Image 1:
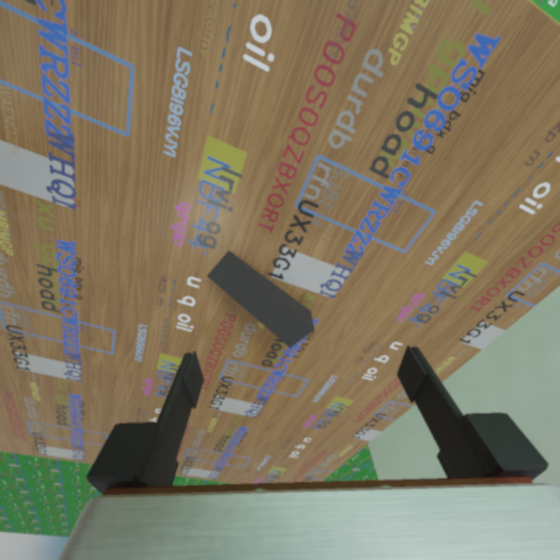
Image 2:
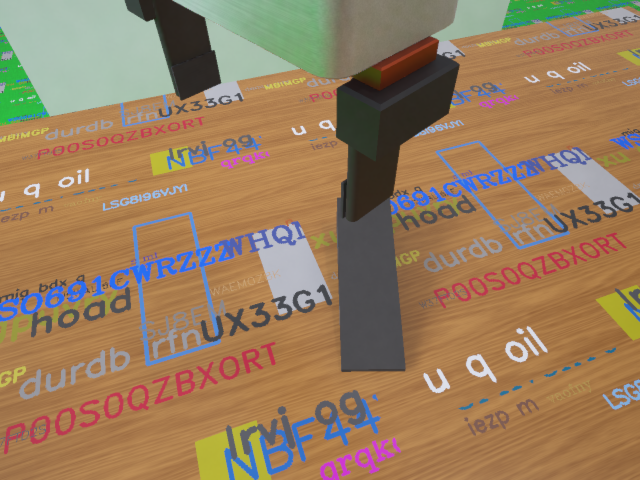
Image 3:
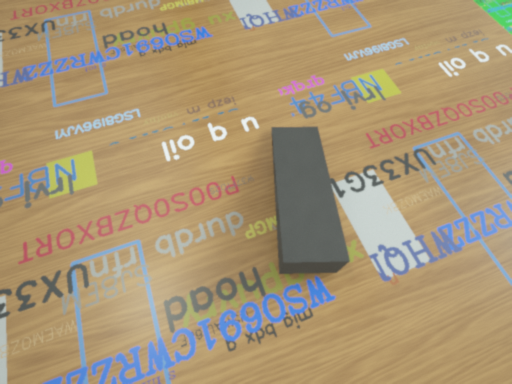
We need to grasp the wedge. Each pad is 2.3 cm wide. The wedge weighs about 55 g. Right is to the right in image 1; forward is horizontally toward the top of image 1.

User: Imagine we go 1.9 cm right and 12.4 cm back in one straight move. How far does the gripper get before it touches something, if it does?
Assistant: All the way
